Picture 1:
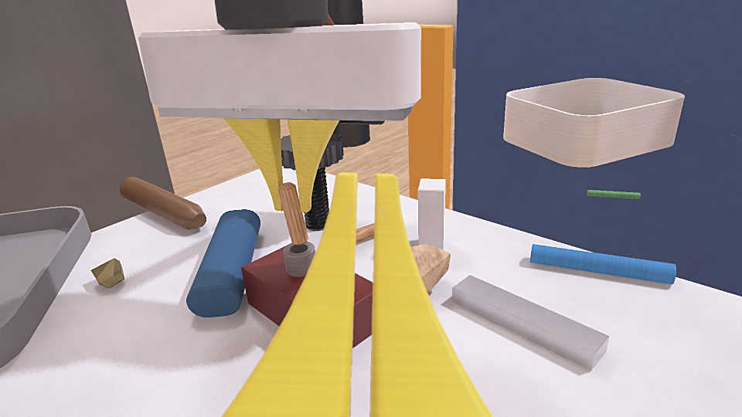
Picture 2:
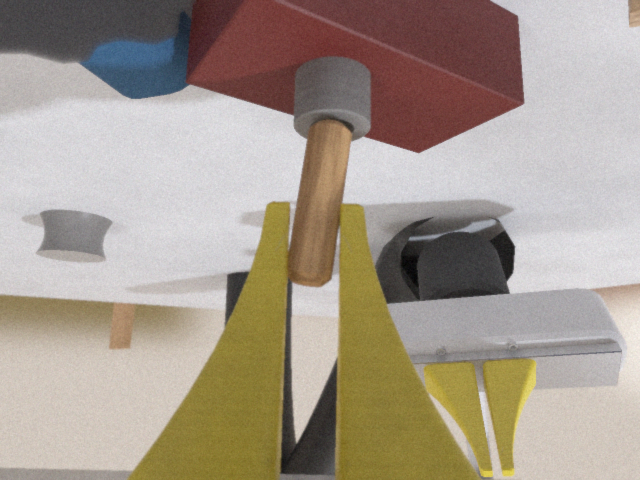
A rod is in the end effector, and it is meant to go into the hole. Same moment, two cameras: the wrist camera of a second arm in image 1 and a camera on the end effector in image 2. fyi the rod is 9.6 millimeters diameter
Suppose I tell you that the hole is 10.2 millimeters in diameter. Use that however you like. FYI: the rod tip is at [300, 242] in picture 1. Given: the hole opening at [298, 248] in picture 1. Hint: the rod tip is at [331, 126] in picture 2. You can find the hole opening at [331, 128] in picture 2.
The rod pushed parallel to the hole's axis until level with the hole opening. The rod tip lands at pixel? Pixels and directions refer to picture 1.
[301, 244]
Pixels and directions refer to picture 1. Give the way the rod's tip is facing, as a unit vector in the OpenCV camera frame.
[0.17, 0.90, 0.39]
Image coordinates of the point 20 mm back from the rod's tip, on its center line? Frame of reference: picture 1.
[292, 210]
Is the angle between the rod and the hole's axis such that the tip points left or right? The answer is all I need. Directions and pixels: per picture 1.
right
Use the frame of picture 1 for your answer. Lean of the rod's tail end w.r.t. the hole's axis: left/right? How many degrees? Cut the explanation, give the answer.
left, 5.9 degrees
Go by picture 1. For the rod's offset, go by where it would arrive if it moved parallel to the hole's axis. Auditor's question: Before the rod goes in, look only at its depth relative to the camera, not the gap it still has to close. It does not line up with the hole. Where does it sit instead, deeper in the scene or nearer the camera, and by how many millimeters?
Deeper in the scene, 4 mm
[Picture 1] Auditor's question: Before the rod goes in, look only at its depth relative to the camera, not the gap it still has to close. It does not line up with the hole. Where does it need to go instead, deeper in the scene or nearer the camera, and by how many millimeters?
Nearer the camera, 4 mm
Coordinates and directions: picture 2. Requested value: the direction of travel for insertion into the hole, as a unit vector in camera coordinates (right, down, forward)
[0.02, -0.97, 0.23]
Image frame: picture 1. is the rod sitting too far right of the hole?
yes
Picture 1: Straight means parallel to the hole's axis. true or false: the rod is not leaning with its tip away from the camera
true
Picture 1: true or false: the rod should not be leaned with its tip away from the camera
false
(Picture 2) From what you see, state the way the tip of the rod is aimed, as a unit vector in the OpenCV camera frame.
[0.14, -0.96, 0.24]
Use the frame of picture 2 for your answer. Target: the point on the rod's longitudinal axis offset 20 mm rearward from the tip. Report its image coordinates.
[318, 213]
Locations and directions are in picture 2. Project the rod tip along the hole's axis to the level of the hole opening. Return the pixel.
[331, 120]
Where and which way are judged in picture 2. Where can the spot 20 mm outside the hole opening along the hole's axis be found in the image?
[330, 213]
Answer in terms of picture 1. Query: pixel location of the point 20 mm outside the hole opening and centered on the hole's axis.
[294, 216]
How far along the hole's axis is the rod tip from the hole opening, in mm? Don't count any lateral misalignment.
1 mm
